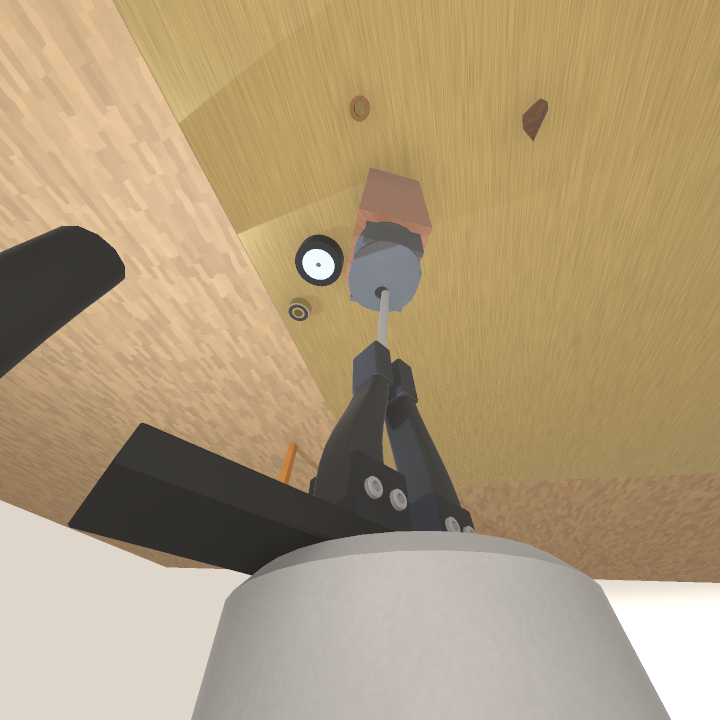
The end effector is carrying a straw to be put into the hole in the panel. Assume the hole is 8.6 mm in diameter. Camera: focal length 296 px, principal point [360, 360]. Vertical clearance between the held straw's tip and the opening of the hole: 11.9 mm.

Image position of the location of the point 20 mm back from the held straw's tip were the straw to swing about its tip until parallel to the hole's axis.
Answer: [384, 313]
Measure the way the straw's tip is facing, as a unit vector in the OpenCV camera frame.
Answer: [0.10, -0.74, 0.67]
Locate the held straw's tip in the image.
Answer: [385, 293]
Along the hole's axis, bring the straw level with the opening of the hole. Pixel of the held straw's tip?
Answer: [385, 283]
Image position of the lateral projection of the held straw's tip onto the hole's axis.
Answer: [381, 303]
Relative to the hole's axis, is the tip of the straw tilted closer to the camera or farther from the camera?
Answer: closer
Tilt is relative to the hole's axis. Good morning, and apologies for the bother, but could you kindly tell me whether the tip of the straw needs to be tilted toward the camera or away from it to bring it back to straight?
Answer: Away
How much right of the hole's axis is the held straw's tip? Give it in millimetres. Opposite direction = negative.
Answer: 2.2
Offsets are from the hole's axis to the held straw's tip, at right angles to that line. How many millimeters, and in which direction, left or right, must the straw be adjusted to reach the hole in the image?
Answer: 2.2 mm, left
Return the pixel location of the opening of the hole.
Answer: [381, 292]
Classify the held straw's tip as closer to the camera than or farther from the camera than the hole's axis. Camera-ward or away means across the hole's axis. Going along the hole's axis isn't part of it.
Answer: closer
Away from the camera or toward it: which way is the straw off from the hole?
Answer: toward
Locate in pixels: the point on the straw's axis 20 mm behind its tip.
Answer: [383, 315]
